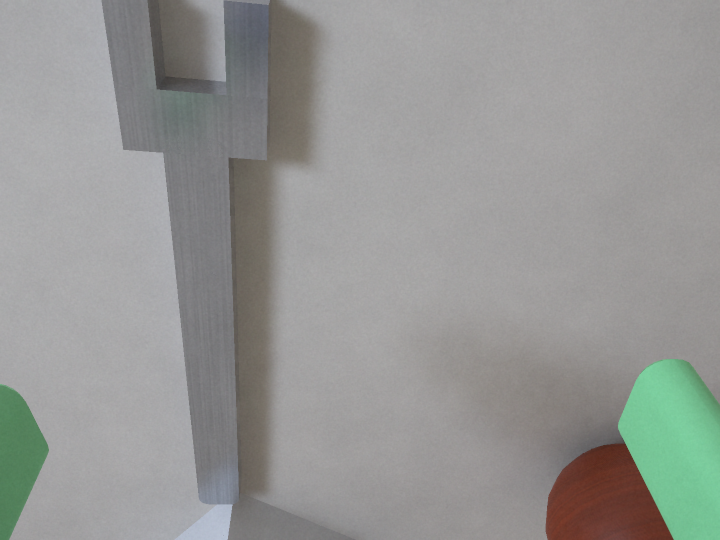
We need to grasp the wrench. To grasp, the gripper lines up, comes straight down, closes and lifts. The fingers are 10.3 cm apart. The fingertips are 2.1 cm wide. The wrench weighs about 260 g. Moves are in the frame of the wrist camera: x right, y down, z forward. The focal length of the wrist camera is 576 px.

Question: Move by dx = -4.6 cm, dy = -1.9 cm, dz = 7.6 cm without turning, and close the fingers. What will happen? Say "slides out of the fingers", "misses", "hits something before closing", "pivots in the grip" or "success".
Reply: success
